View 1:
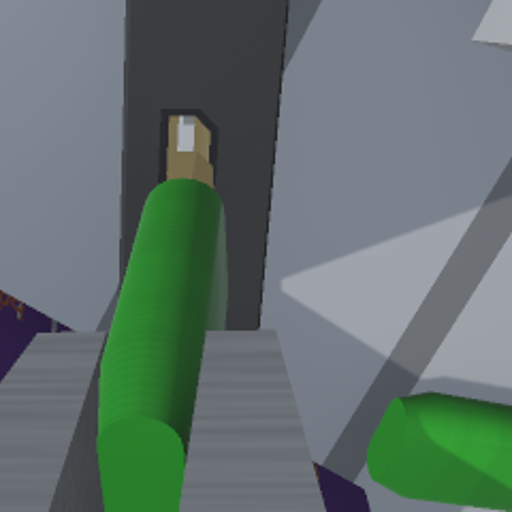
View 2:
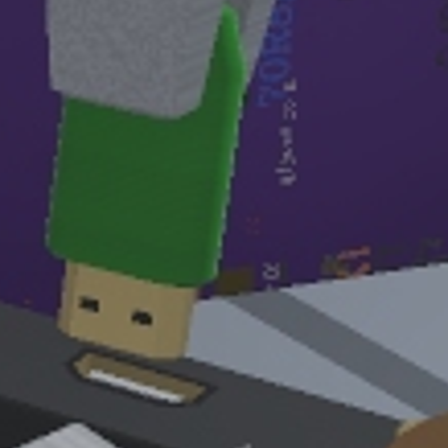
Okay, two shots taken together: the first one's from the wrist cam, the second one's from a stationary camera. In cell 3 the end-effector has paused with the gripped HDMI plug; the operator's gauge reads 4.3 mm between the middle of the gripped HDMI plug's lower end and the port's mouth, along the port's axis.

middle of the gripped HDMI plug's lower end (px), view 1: (196, 199)
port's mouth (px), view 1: (187, 166)
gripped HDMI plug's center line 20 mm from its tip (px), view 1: (174, 320)
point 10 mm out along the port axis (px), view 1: (193, 217)
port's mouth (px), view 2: (135, 380)
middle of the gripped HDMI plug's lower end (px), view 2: (118, 343)
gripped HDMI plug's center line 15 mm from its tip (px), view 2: (136, 210)
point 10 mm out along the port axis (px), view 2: (138, 297)
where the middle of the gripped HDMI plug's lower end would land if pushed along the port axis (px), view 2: (117, 378)
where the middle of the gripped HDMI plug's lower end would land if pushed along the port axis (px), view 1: (194, 178)
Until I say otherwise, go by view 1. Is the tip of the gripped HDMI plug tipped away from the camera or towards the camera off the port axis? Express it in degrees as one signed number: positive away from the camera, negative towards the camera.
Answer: 2
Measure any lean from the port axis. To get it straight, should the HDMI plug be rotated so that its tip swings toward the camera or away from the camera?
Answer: Toward the camera
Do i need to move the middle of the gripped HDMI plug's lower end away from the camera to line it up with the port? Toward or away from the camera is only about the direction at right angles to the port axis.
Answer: no
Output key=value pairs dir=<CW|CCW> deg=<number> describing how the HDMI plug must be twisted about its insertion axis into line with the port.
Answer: dir=CW deg=6
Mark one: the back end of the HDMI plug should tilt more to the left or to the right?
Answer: right
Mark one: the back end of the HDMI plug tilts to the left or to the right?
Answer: left
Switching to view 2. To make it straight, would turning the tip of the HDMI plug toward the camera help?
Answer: No
